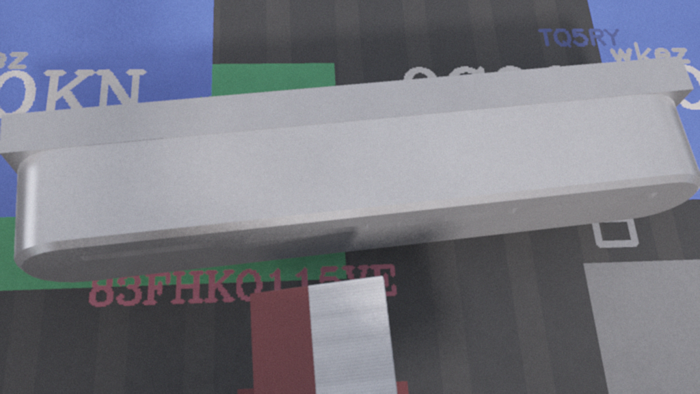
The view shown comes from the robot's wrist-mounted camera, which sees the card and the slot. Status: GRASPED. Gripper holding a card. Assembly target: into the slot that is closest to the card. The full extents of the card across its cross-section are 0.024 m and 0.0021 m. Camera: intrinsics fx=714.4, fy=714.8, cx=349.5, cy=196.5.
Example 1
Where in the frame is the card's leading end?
(316, 286)
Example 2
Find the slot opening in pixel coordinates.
(306, 233)
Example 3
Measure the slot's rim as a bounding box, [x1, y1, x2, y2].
[244, 224, 368, 243]
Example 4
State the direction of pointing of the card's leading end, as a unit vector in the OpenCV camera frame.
[-0.09, -0.91, 0.39]
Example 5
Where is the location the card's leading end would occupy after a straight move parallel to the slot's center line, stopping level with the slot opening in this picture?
(307, 214)
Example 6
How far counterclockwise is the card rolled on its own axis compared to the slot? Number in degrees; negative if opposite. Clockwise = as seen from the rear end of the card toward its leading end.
12
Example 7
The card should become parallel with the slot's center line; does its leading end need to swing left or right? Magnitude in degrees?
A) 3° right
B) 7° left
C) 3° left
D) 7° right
C
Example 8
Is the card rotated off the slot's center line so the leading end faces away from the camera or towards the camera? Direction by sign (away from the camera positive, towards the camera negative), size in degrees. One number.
0
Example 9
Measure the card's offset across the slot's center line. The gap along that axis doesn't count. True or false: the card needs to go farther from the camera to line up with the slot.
True
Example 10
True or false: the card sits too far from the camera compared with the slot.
False
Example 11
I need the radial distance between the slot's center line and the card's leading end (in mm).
10 mm
